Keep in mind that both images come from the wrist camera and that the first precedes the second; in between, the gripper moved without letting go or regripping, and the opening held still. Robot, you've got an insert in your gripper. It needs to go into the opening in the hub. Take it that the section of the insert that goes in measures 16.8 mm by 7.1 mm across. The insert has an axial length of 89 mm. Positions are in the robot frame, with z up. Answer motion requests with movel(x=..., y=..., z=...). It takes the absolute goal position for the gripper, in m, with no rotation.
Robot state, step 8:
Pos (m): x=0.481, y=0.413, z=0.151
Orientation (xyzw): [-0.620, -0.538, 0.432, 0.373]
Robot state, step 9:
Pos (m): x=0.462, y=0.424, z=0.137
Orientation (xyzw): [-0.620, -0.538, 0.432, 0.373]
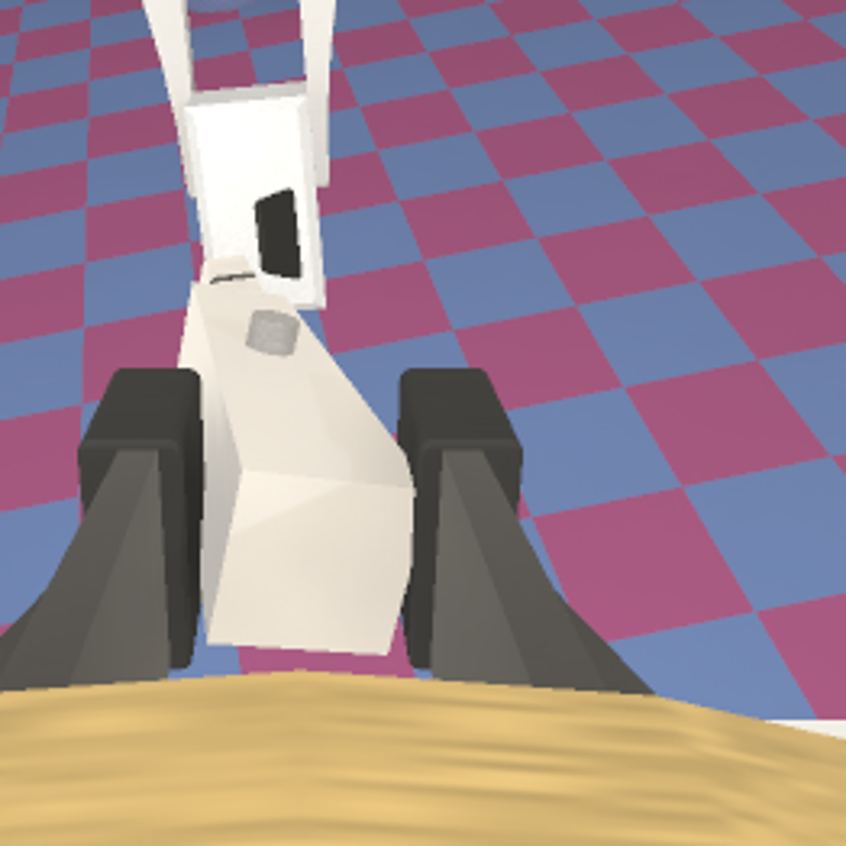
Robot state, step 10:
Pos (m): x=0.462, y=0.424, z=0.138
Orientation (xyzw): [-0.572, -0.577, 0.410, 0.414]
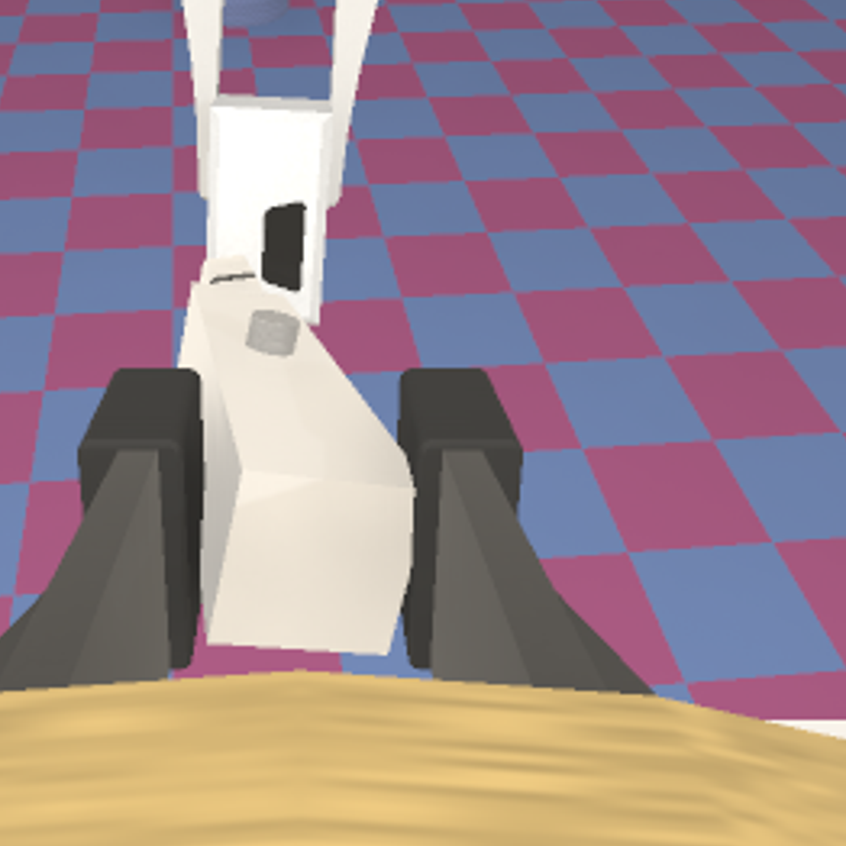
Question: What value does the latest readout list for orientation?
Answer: [-0.572, -0.577, 0.410, 0.414]
